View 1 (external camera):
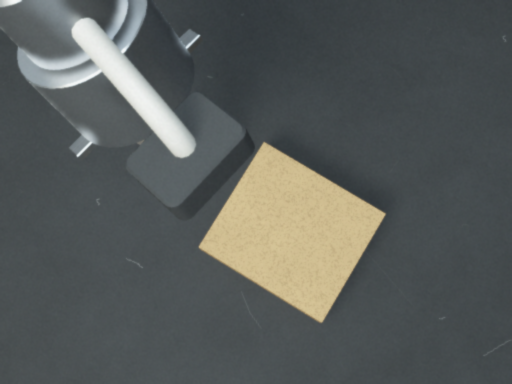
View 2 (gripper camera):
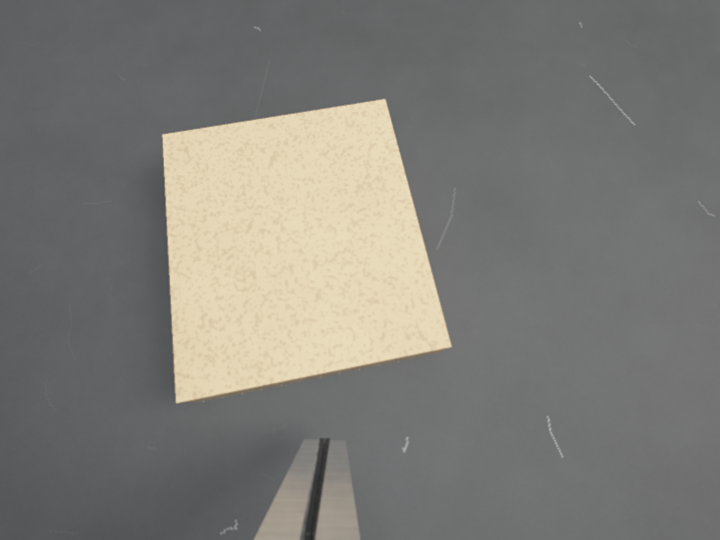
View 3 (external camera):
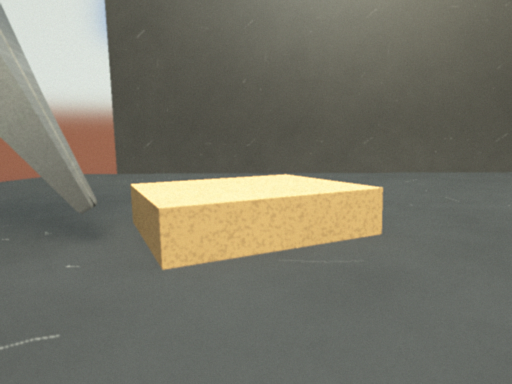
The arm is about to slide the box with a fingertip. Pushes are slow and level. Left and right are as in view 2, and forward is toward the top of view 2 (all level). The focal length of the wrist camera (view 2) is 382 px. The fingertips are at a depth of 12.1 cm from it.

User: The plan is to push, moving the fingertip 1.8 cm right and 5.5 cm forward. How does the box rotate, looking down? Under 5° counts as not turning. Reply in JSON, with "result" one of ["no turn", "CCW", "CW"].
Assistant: {"result": "CCW"}
